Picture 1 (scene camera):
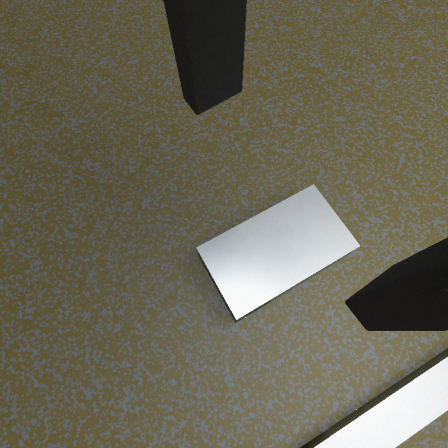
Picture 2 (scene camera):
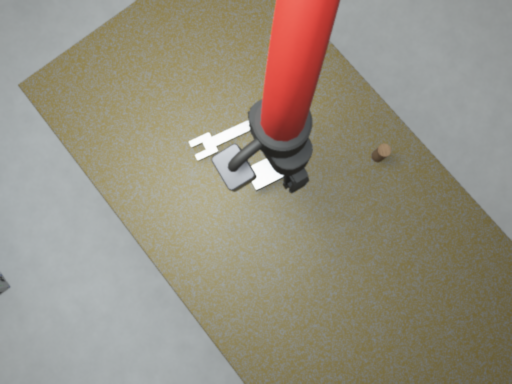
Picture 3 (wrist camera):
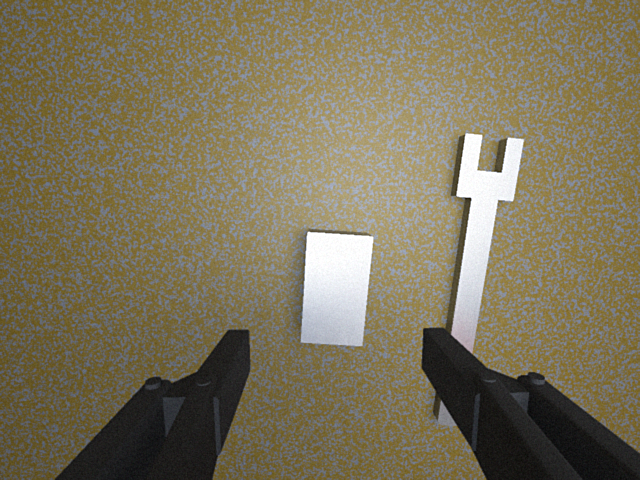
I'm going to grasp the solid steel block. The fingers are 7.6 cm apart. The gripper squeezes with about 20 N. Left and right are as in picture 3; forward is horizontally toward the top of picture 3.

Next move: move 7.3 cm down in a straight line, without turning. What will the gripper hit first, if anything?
Nothing
